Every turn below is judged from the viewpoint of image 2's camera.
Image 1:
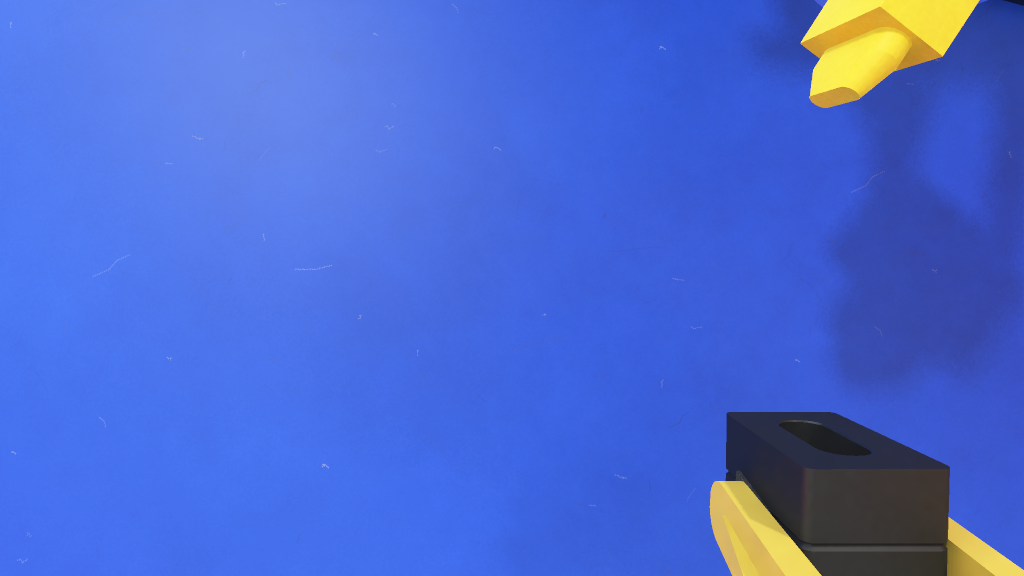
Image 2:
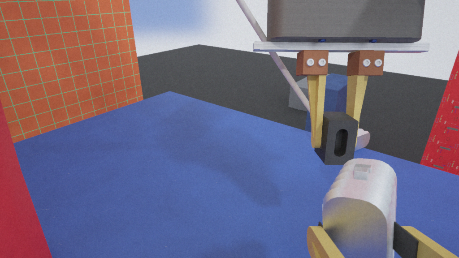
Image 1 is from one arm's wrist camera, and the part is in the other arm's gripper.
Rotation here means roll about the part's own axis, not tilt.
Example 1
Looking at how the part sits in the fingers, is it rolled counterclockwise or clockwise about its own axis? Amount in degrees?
Counterclockwise, 7 degrees
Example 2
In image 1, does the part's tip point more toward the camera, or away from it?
Toward
